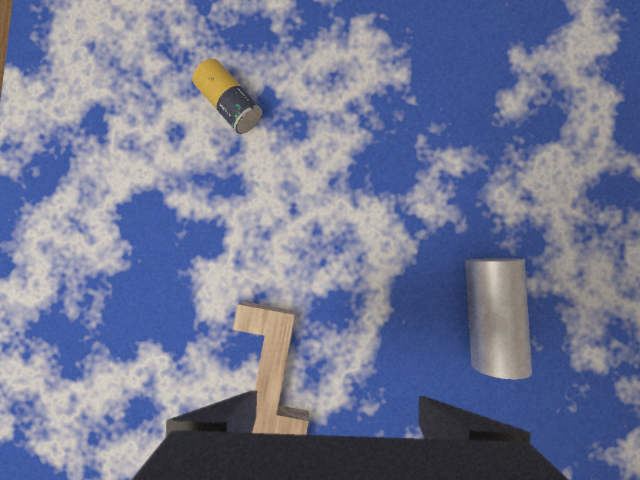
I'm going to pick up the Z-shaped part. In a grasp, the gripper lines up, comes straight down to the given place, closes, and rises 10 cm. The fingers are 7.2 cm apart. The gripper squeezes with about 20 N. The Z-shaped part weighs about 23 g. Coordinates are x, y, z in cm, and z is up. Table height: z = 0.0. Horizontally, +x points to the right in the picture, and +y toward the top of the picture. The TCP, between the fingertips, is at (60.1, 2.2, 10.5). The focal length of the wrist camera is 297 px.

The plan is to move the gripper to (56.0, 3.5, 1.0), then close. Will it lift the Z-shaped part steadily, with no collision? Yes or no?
Yes

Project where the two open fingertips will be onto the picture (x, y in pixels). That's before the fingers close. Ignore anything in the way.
(229, 321) and (323, 324)

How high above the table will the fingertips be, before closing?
1.0 cm
